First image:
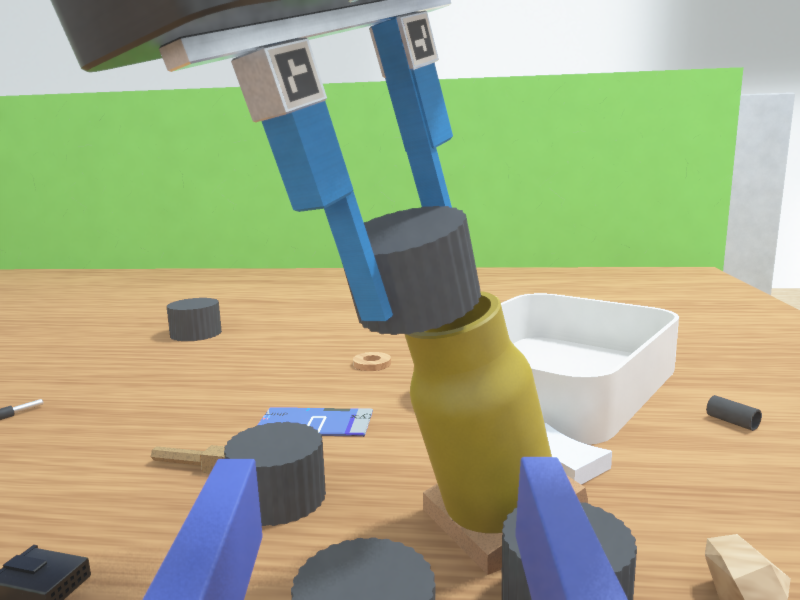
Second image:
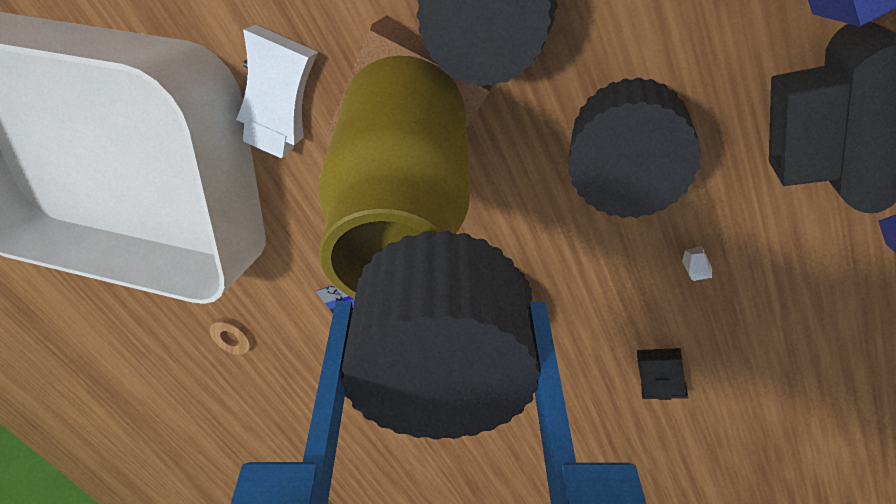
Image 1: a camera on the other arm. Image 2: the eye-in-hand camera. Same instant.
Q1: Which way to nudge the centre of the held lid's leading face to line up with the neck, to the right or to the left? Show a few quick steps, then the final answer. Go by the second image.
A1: Leading end at (440, 297), neck at (387, 264)
Gap along the axis ≈ 11.6 mm
Pushed straight on, it lands at (440, 267)
Its miss has a component of 53.8 px to the right
Scale that way ≈ 3.5 px/mm
Offset = 53.8 / 3.5 = 15.4 mm
Answer: left
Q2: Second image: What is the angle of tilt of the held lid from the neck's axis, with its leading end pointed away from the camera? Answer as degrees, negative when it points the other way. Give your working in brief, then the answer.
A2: If it were straight, the held lid would be seen about 48° from end-on
It's seen about 44° from end-on
Its tail end leans 48 - 44 = 4° nearer to the camera, so its leading end points further from the camera
Answer: +4
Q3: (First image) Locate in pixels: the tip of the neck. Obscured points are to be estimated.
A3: (450, 312)
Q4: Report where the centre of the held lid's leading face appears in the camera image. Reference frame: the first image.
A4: (418, 303)
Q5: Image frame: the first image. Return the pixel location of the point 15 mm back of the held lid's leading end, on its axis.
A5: (409, 265)
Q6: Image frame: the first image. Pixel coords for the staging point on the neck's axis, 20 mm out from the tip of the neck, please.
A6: (436, 264)
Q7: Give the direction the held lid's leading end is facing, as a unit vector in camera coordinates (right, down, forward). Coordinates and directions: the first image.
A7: [0.22, 0.89, 0.40]
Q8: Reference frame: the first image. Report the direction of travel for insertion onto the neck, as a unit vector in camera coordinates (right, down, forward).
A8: [0.28, 0.89, 0.35]
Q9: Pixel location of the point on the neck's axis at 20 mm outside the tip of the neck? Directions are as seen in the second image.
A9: (380, 318)
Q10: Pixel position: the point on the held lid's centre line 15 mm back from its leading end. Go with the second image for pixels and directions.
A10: (440, 339)
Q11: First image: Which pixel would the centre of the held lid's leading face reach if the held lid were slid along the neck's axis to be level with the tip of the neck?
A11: (427, 331)
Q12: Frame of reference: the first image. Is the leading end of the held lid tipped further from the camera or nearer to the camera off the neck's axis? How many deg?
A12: 3 degrees further
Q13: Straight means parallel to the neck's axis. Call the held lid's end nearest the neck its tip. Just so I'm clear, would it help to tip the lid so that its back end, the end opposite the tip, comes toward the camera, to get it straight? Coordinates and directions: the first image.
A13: No
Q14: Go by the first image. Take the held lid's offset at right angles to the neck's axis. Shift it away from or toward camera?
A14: Away
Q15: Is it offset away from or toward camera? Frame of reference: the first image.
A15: Toward
